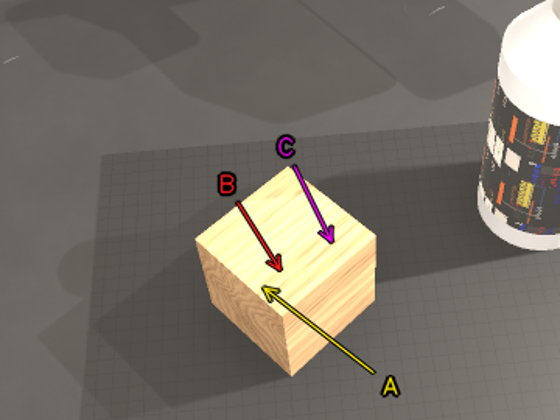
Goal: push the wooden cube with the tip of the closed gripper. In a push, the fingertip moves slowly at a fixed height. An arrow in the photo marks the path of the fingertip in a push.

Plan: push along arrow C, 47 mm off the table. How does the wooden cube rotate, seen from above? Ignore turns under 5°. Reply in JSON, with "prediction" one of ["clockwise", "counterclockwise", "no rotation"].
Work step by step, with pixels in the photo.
The push goes from [294, 166] to [331, 240].
In the photo, it goes mostly down.
The center of mass is at [289, 271]. Projected to the push's height, it's at [287, 253].
The push's line passes right of the center of mass.
Pushing down, right of the center of mass, turns it clockwise.
Answer: {"prediction": "clockwise"}
